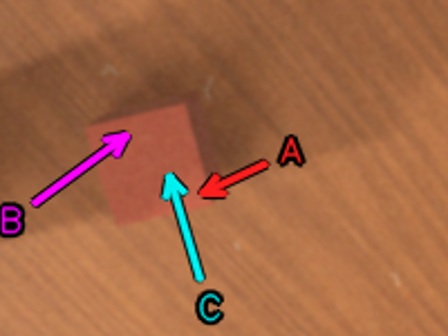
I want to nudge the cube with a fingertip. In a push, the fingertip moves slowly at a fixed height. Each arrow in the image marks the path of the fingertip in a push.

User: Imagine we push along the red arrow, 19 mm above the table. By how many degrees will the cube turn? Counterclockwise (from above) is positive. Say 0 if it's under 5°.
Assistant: -21
